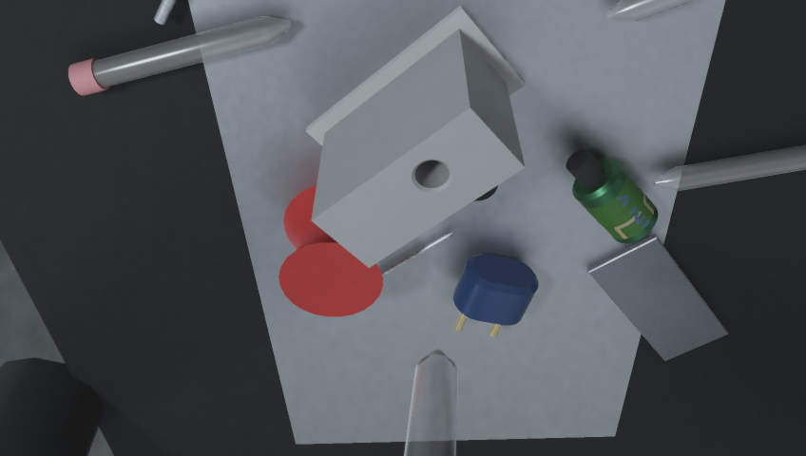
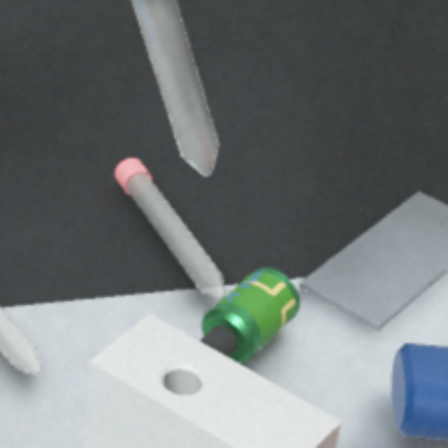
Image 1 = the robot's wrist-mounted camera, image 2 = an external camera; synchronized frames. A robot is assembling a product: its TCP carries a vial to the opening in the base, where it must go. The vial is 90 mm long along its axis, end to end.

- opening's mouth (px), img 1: (432, 176)
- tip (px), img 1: (438, 353)
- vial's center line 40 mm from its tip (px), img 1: (430, 450)
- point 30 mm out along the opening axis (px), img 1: (435, 232)
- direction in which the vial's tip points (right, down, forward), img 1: [0.09, -0.35, 0.93]
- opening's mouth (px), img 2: (182, 379)
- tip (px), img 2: (207, 172)
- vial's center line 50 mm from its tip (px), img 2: (165, 37)
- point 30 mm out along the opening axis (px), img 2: (191, 306)
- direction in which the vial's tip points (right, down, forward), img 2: [0.31, 0.69, 0.66]
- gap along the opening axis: 79.5 mm
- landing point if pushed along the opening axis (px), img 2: (181, 381)
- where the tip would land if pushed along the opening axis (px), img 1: (429, 174)
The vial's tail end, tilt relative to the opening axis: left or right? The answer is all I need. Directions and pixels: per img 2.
left
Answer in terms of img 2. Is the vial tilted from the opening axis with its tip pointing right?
yes
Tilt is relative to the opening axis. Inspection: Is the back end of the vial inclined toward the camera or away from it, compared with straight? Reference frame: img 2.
The back end is inclined 11° toward the camera.
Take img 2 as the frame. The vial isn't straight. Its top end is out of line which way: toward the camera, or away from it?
toward
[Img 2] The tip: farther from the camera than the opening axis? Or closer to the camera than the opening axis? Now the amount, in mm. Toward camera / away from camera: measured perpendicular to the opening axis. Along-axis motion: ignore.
closer, 1.1 mm
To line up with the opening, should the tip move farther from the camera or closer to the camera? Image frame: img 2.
farther
